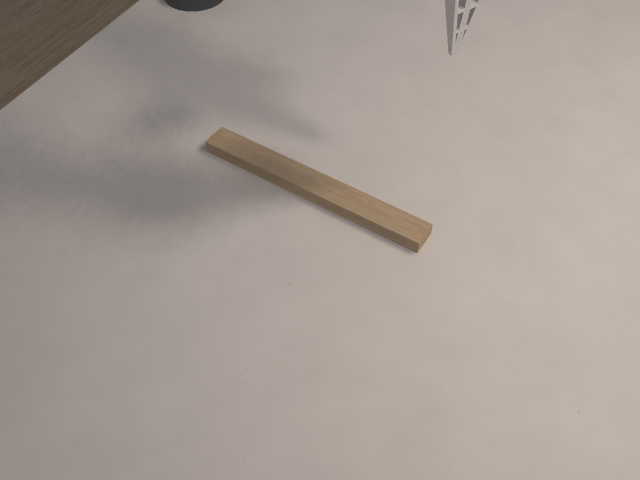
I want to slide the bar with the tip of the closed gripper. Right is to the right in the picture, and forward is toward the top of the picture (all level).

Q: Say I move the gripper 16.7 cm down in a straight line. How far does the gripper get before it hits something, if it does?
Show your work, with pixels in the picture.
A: Path of the gripper's tip: (454, 53) to (429, 185)
Height above the table: 17.7 cm to 1.0 cm
Nothing is in the way.
Answer: All the way
